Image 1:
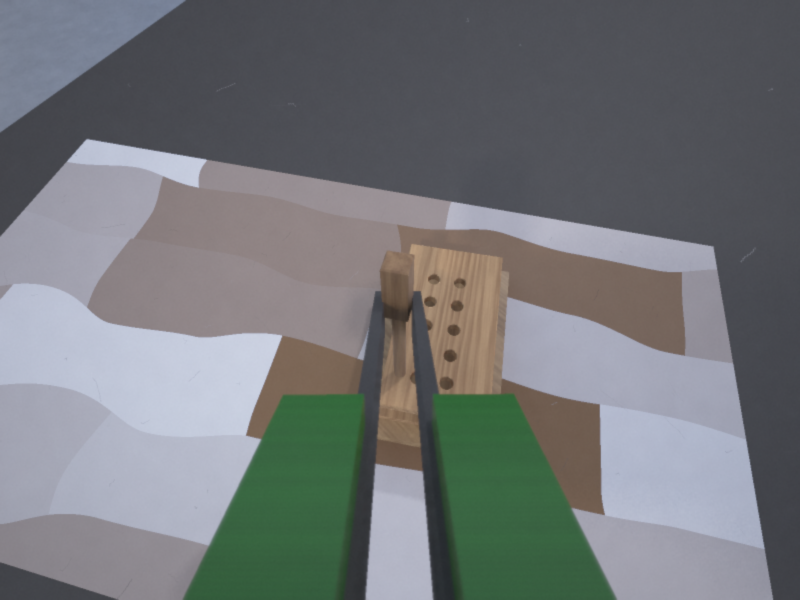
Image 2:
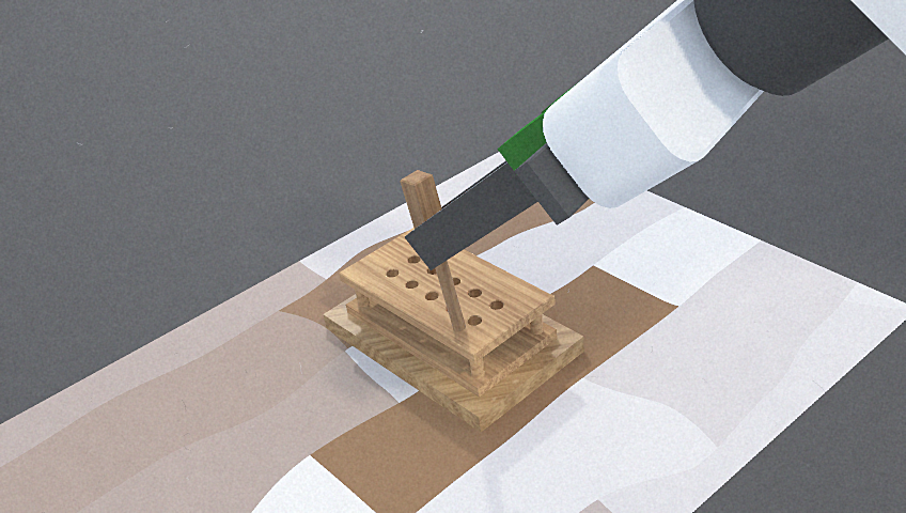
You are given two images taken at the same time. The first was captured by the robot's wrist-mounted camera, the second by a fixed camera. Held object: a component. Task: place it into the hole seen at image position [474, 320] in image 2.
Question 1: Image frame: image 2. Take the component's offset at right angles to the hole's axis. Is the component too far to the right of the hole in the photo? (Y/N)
N
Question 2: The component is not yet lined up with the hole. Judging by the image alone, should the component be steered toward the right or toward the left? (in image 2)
Toward the right
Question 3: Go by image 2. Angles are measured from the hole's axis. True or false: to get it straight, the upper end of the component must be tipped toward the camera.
True
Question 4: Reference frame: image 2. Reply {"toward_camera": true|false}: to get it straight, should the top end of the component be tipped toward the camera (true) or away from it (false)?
{"toward_camera": true}
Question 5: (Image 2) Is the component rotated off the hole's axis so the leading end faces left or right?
right
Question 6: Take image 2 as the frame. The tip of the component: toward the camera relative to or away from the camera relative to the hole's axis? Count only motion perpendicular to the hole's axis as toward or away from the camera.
toward
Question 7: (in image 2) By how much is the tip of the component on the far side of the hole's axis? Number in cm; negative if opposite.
-0.39
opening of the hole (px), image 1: [416, 377]
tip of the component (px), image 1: [400, 372]
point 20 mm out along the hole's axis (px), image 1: [418, 359]
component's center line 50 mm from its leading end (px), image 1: [398, 294]
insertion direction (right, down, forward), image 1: [0.01, 0.50, 0.87]
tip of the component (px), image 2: [459, 327]
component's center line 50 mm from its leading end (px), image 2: [426, 214]
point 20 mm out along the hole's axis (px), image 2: [469, 278]
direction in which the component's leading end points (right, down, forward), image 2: [0.23, 0.83, 0.50]
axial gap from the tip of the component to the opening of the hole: 0.05 cm
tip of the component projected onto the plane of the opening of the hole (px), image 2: [459, 328]
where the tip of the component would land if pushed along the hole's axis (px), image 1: [400, 372]
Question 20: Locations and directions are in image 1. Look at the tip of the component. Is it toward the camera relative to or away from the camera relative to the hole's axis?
away
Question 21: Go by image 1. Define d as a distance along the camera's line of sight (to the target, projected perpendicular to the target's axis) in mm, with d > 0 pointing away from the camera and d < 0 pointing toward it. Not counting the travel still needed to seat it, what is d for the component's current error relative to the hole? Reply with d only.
1.7
